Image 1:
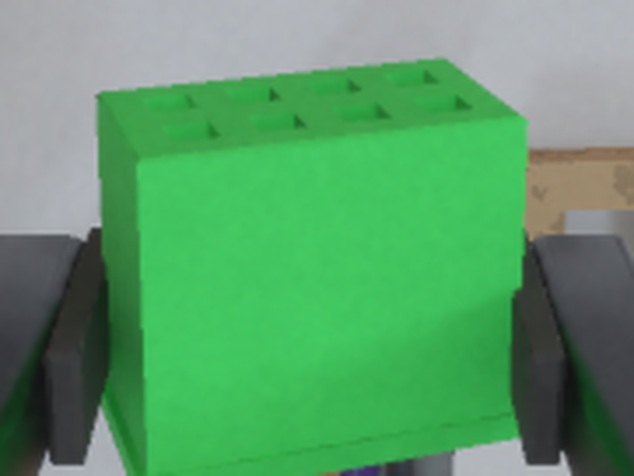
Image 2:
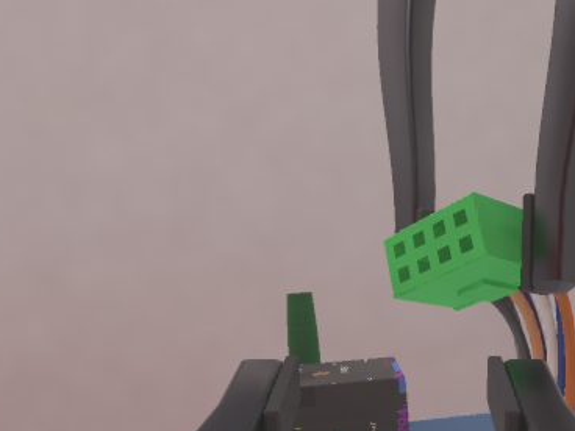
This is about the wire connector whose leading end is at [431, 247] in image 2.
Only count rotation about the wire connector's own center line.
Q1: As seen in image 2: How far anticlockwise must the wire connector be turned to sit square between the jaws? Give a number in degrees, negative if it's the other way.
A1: -18

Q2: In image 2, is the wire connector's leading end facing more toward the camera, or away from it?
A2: toward
